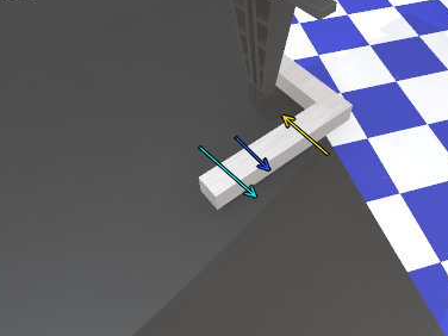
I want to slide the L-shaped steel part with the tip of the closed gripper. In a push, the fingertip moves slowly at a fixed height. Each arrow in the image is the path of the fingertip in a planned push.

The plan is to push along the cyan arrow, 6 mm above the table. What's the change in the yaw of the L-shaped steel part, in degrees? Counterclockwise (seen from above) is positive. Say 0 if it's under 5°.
24
